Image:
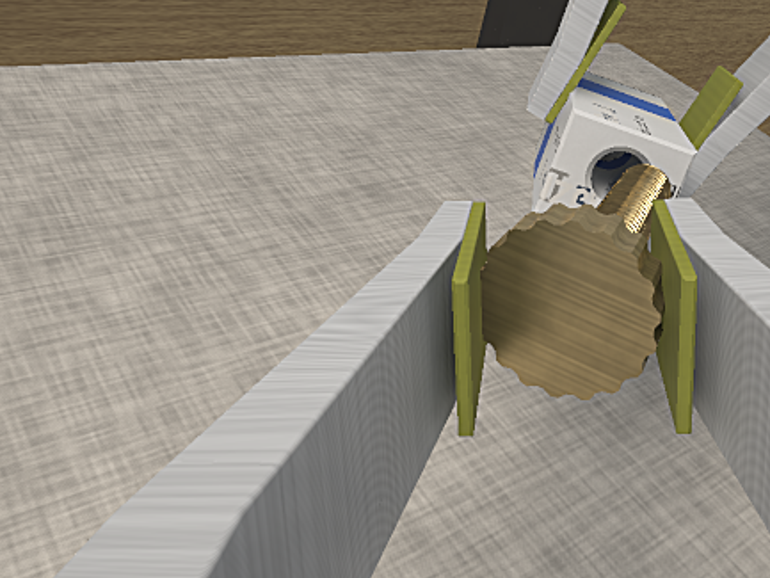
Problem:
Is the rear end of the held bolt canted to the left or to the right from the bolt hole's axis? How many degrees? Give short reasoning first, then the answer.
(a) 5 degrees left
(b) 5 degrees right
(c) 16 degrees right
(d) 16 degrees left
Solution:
Tip at (645, 189)
50 mm back along its center line: (587, 276)
If it were straight, that would be at (680, 280)
The difference has a component of 86.3 px to the left
At about 6.19 px/mm, that's 86.3 / 6.19 = 13.9 mm
Its rear end leans asin(13.9 / 50) = 16° that way, so its tip points to the right
Answer: d
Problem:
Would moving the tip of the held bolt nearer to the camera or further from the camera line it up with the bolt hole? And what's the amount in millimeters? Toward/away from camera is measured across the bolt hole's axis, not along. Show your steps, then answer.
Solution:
Tip at (645, 189), bolt hole at (619, 180)
Gap along the axis ≈ 1.8 mm
Pushed straight in, it lands at (644, 186)
Its miss has a component of 14.1 px further from the camera
Scale that way ≈ 4.36 px/mm
Offset = 14.1 / 4.36 = 3.2 mm
Answer: 3.2 mm nearer
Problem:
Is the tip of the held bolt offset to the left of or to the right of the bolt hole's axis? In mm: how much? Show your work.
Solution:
Tip at (645, 189), bolt hole at (619, 180)
Gap along the axis ≈ 1.8 mm
Pushed straight in, it lands at (644, 186)
Its miss has a component of 21.4 px to the right
Scale that way ≈ 4.59 px/mm
Offset = 21.4 / 4.59 = 4.7 mm
Answer: 4.7 mm right
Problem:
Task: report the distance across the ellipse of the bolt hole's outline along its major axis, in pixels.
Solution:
57
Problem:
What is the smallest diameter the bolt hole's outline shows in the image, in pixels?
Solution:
54
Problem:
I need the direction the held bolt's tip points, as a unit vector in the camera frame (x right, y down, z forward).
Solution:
[0.28, -0.25, 0.92]
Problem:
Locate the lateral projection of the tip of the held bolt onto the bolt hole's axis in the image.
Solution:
(620, 182)
